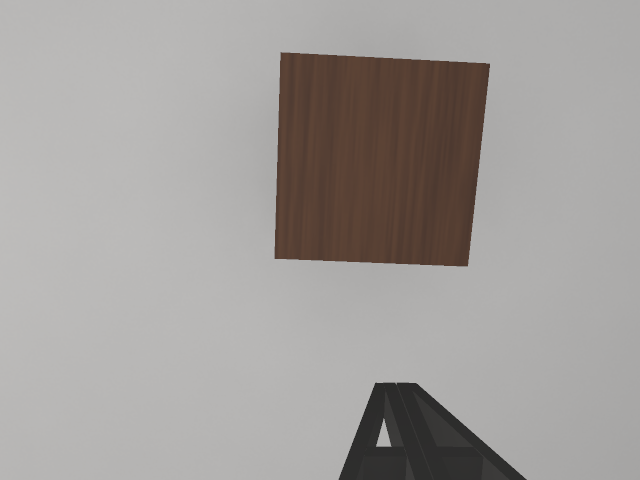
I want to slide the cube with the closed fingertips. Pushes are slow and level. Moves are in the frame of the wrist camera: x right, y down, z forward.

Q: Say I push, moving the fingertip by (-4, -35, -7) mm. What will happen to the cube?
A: It slides along with almost no turn.
